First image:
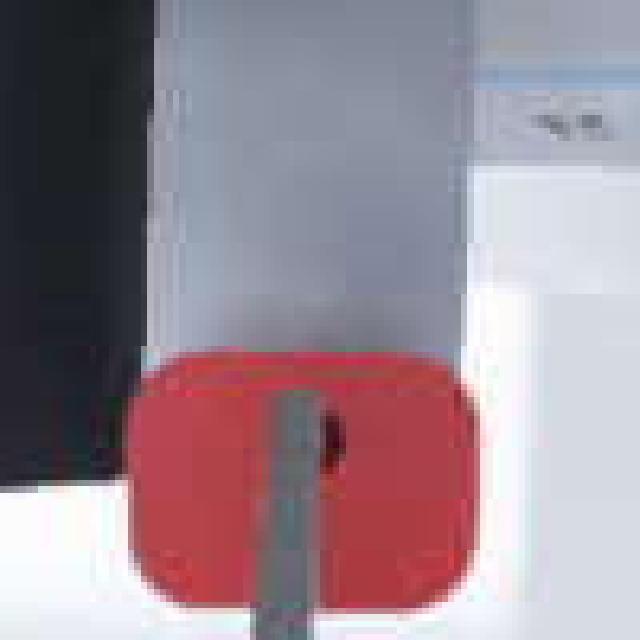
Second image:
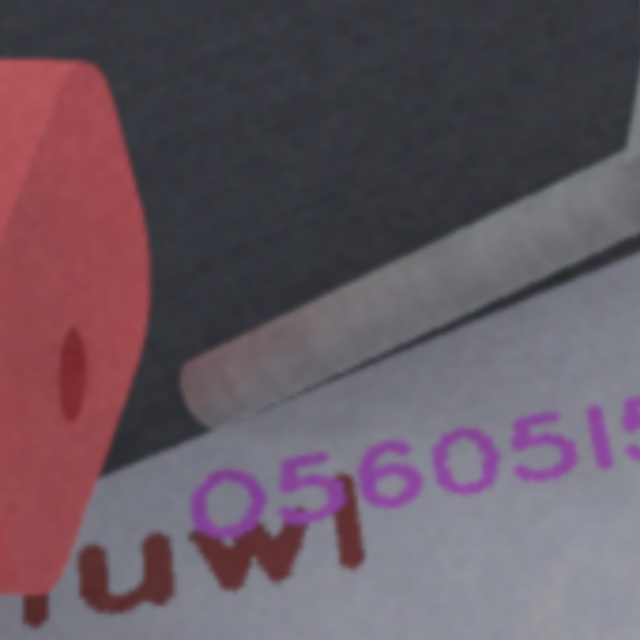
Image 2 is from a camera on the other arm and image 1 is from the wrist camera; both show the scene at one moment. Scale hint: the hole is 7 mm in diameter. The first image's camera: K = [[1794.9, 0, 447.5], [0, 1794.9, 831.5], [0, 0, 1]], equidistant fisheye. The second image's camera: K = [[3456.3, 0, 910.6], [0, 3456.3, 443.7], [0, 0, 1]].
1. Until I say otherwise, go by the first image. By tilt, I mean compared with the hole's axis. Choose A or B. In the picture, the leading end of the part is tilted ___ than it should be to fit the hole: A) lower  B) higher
B
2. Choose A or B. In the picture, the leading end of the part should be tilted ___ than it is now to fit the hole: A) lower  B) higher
A
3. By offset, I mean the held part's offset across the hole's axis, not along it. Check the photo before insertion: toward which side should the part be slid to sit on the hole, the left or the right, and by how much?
The right, 1.6 mm
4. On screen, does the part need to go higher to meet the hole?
No
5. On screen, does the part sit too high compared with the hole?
Yes
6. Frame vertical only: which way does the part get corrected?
Toward the bottom
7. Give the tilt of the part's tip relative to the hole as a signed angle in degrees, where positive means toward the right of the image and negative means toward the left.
+2°
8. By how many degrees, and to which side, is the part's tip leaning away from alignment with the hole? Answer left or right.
2 degrees, right
